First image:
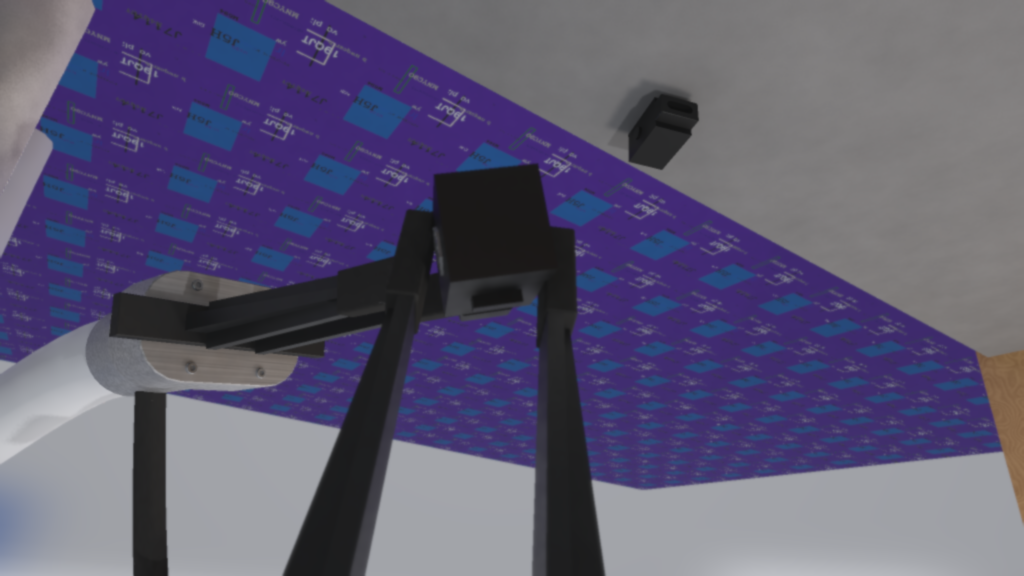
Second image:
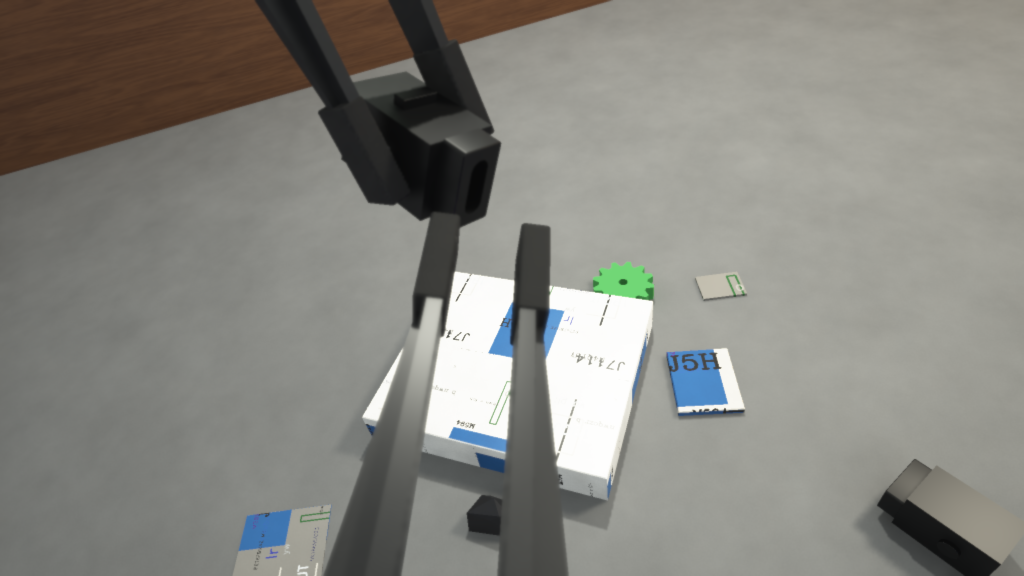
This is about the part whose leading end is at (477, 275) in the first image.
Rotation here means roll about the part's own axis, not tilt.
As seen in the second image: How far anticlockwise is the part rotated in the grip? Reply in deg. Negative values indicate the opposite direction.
-15.7
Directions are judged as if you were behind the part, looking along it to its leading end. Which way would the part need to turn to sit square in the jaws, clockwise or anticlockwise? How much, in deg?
Clockwise, 15.7 degrees
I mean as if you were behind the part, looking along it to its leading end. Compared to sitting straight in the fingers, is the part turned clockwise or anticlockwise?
Anticlockwise
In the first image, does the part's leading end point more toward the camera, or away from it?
Away
